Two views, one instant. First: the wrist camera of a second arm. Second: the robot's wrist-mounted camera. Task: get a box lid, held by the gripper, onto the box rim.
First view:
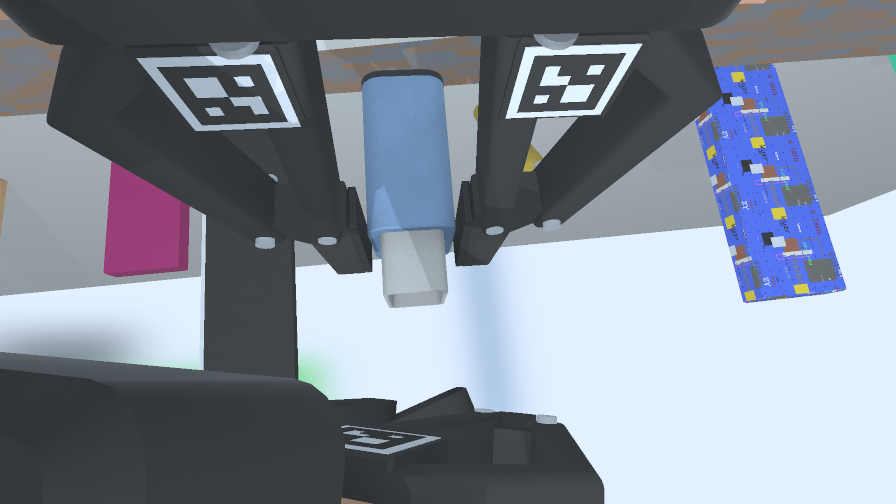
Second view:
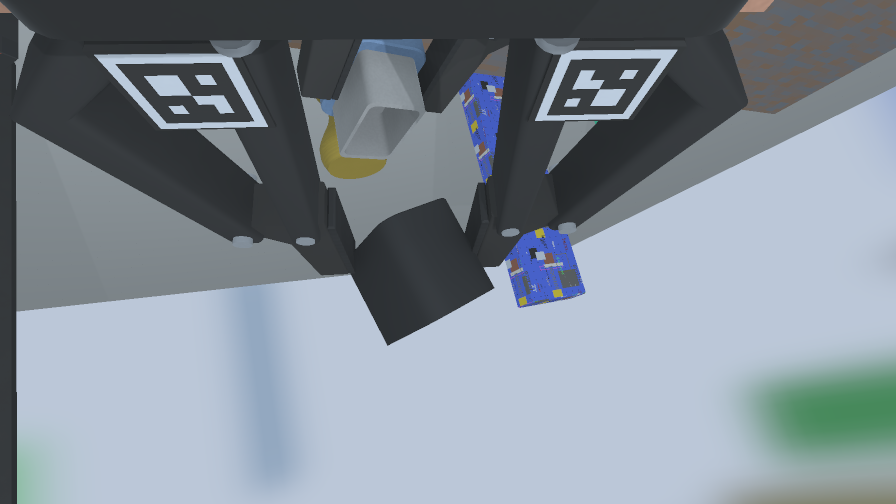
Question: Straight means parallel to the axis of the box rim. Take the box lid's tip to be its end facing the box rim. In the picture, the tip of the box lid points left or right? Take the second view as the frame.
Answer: left
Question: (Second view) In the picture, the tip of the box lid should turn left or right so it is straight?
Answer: right
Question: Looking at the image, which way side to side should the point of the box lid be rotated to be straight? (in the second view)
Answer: Right
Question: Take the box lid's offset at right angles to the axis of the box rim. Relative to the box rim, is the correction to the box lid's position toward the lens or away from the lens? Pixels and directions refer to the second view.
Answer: Toward the lens
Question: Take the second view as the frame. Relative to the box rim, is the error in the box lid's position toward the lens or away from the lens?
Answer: Away from the lens
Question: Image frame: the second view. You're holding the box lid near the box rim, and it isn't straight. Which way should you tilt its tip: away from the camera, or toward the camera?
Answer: away
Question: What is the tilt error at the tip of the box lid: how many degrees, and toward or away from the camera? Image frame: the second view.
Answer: 7° toward the camera
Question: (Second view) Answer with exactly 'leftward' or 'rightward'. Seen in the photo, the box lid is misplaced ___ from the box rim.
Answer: leftward
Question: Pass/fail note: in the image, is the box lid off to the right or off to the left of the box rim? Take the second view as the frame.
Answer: Off to the left
